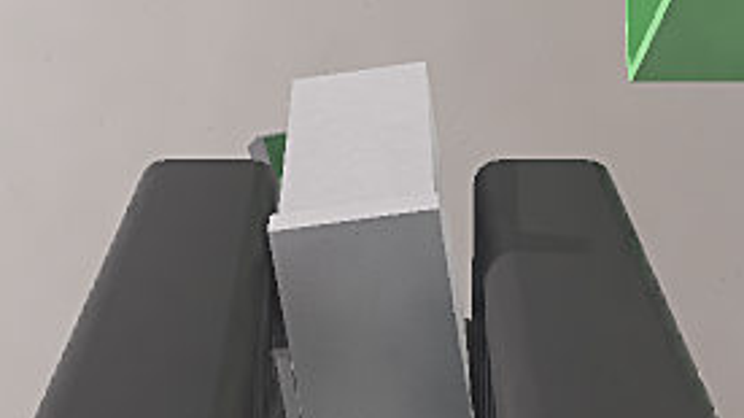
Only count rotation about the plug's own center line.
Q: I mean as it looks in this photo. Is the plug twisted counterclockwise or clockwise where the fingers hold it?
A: Counterclockwise

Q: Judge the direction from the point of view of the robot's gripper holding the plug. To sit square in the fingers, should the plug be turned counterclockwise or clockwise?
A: Clockwise

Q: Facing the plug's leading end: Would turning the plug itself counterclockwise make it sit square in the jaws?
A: Yes
